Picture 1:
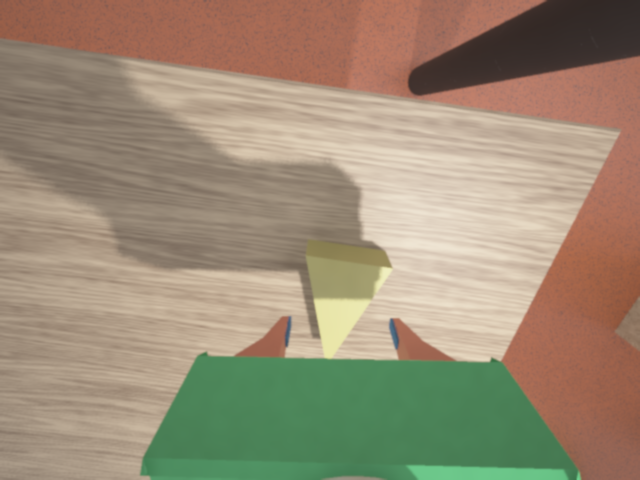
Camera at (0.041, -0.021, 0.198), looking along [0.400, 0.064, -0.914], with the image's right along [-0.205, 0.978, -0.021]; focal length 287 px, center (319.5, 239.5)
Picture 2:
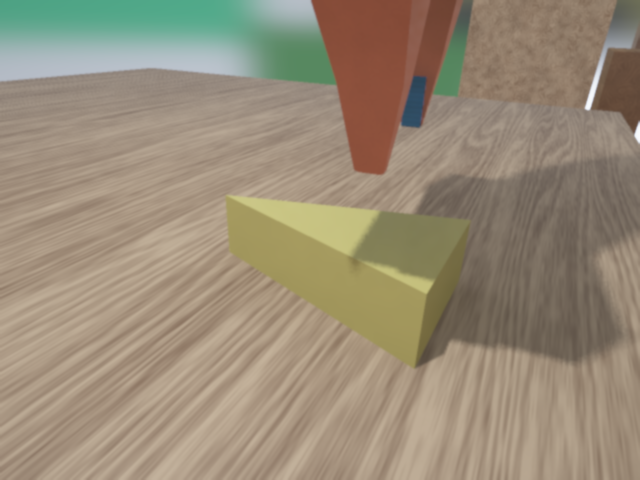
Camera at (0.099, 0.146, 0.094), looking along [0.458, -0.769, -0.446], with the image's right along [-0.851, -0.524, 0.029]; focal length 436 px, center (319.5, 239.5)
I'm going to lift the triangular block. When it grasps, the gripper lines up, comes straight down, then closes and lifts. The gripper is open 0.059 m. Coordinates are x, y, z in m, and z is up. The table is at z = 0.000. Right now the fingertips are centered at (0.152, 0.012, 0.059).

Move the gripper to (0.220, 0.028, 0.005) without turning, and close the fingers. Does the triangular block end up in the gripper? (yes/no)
yes

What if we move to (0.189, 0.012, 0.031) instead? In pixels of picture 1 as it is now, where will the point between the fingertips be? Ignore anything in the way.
(327, 335)
